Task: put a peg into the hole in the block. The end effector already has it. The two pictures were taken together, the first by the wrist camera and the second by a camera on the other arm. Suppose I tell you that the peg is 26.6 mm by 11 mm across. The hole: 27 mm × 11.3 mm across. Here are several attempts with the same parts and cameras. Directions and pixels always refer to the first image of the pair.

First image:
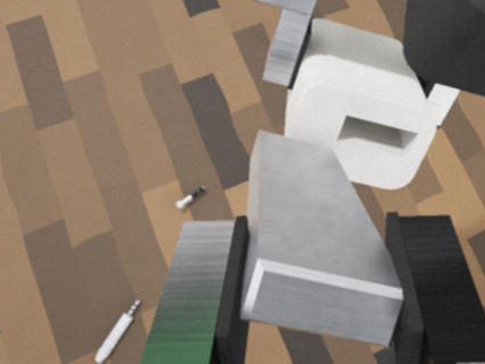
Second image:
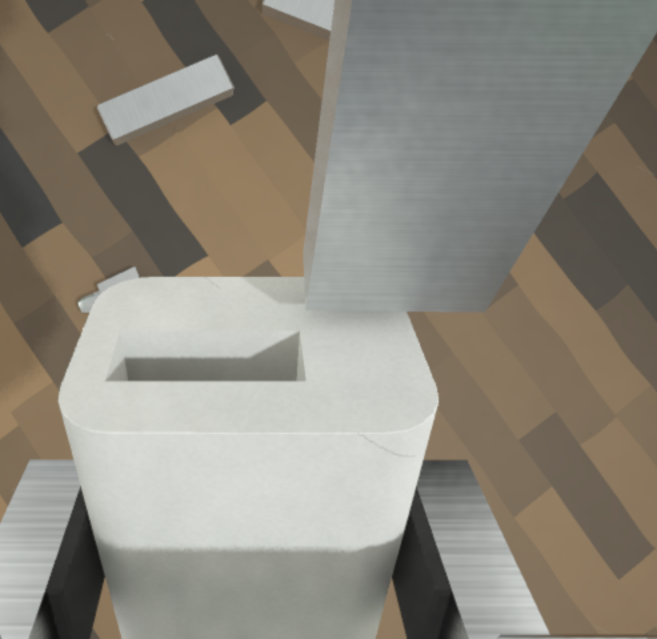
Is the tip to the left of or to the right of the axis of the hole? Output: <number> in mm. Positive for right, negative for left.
-31
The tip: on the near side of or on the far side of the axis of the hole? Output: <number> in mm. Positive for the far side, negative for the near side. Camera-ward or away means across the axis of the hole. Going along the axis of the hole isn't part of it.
+2
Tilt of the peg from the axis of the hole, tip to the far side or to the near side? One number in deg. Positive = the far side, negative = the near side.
+19
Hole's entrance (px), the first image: (377, 137)
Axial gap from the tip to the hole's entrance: 3 mm

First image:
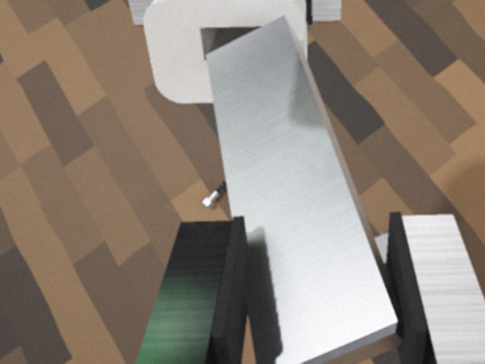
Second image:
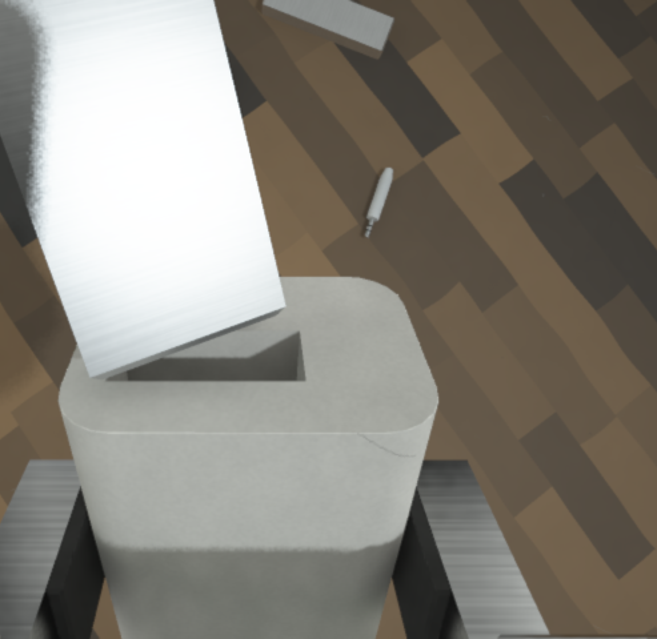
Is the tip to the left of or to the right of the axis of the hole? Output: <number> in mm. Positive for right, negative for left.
+2
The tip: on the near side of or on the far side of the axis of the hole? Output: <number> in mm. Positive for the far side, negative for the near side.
-2
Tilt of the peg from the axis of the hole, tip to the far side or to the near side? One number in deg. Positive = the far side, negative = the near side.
-11
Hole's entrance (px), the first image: (244, 43)
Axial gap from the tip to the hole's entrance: 4 mm

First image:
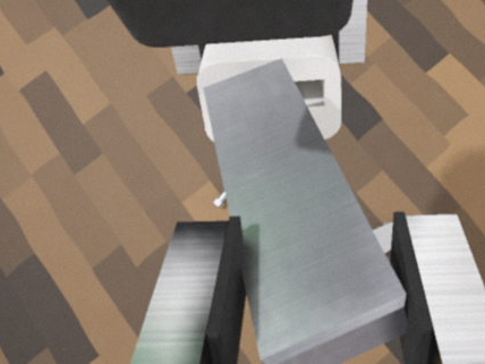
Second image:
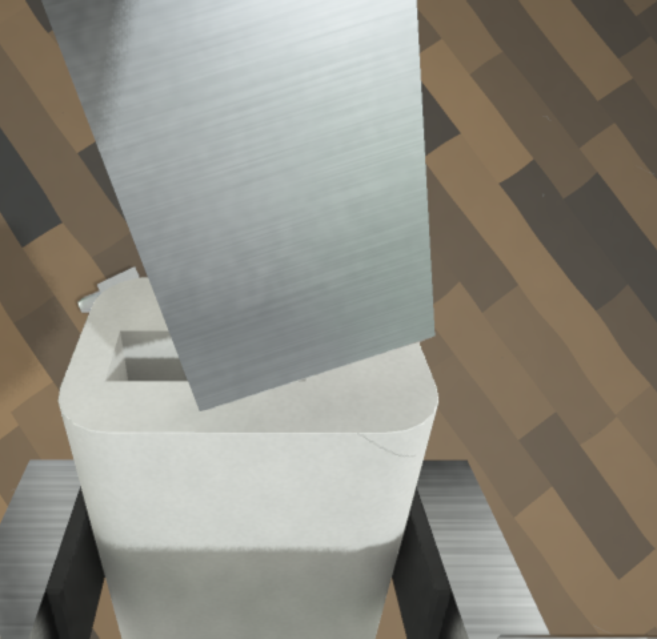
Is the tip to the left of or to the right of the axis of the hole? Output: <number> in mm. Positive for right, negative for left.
-13
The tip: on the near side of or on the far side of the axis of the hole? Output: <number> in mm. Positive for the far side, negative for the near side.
-10
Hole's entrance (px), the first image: (287, 95)
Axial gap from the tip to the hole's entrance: 9 mm

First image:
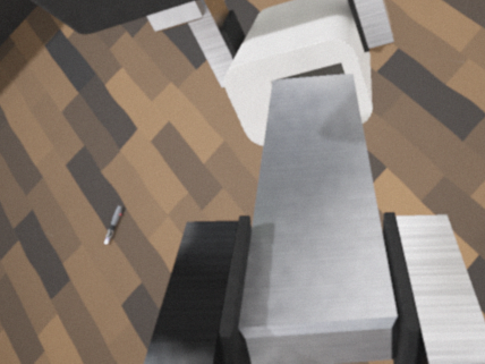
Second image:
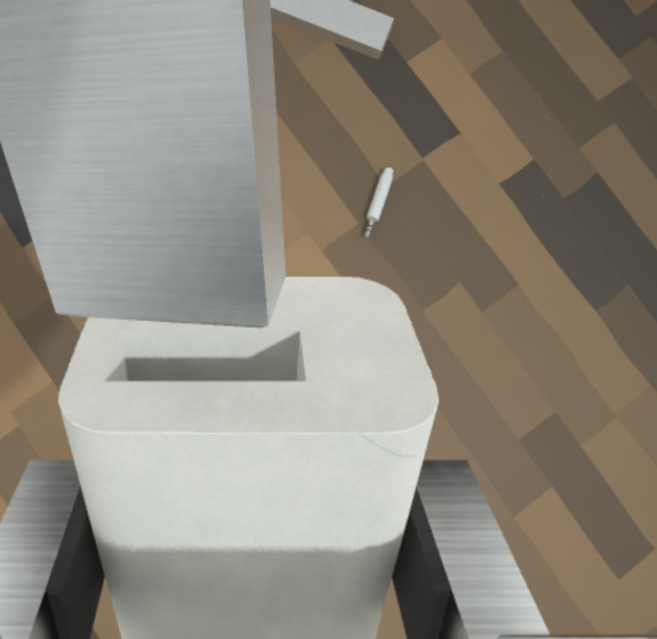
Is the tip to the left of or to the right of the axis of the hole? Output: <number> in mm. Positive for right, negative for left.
+2
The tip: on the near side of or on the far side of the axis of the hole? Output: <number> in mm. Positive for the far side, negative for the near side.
-5
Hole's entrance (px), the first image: (310, 85)
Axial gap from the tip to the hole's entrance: 11 mm
